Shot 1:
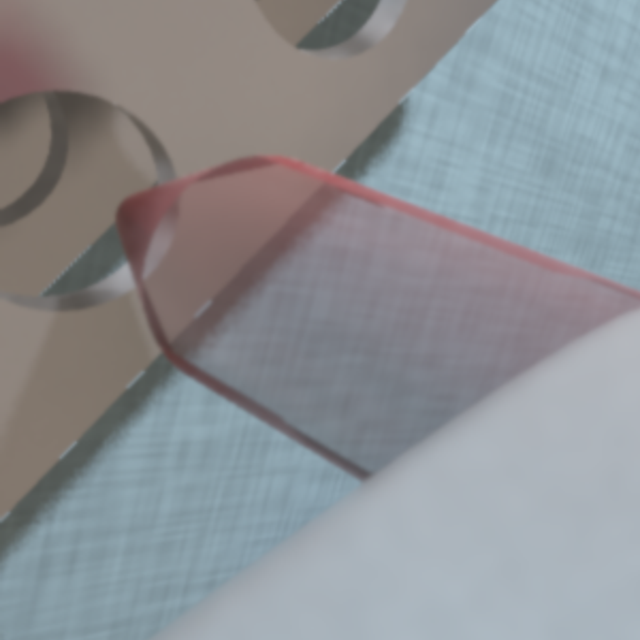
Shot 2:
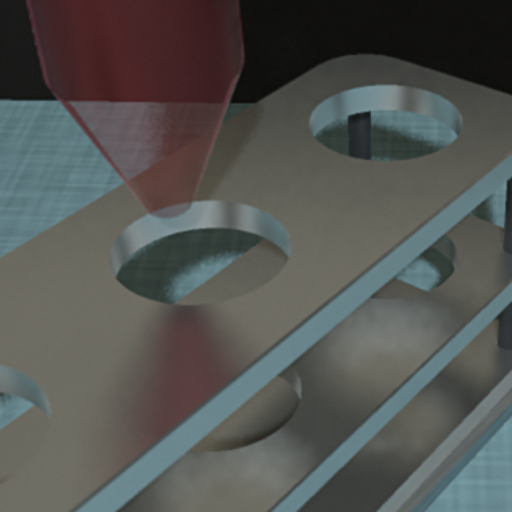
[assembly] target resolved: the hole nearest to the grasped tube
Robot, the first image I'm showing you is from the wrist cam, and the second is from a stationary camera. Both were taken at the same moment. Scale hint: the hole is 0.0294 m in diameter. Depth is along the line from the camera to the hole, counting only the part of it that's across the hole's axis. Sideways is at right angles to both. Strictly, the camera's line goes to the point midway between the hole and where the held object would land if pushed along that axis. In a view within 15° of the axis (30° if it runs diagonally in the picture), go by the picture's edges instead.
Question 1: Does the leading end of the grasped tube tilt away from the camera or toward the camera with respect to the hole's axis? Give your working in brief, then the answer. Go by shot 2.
If it were straight, the grasped tube would be seen about 58° from end-on
It's seen about 54° from end-on
Its rear end leans 58 - 54 = 4° toward the camera, so its leading end points away from the camera
So: Away
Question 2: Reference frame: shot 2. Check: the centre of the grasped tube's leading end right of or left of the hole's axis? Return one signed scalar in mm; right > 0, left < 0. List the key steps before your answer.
Leading end at (168, 204), hole at (201, 249)
Gap along the axis ≈ 10.2 mm
Pushed straight in, it lands at (176, 257)
Its miss has a component of 25.5 px left
Scale that way ≈ 6.26 px/mm
Offset = 25.5 / 6.26 = 4.1 mm
So: -4.1
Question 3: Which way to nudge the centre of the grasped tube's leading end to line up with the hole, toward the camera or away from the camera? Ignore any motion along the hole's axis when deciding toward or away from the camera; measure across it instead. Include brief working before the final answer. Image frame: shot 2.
Shot 2: leading end at (168, 204), hole at (201, 249)
Shot 1: leading end at (143, 219), hole at (69, 206)
Let g be the gap along the axis, d the offset away from shot 2's camera, and s the offset to the right in shot 2
s ≈ -4.1 mm
In shot 2 it looks 7.6 mm out along the axis: 0.82 g + 0.57 d + 0.01 s = 7.6
In shot 1 it looks -3.7 mm across the axis (down is positive): 0.78 d + 0.62 s = -3.7
Solving: g = 10.4 mm, d = -1.5 mm
So: Away
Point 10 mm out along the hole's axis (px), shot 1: (109, 232)
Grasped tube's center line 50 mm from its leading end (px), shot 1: (409, 349)
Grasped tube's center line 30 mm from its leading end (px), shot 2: (139, 31)
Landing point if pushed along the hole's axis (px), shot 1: (101, 193)
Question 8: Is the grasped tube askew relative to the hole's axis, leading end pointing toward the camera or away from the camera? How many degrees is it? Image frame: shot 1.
Away, 1 degree
